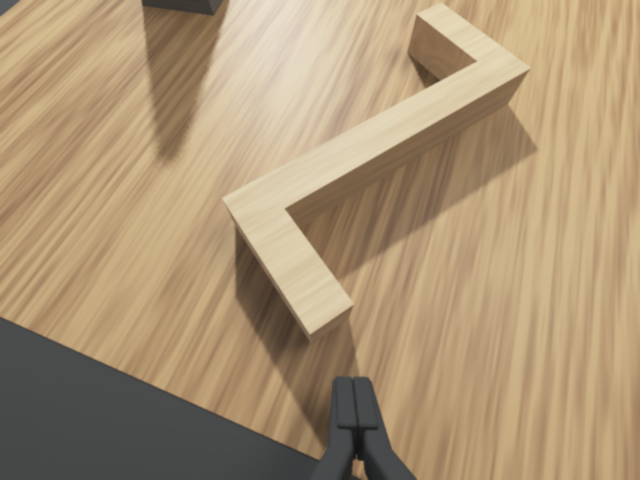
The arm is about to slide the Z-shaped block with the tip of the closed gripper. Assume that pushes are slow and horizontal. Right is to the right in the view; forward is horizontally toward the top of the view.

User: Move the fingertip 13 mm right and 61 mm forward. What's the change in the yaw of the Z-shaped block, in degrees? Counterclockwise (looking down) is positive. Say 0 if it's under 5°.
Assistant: 0
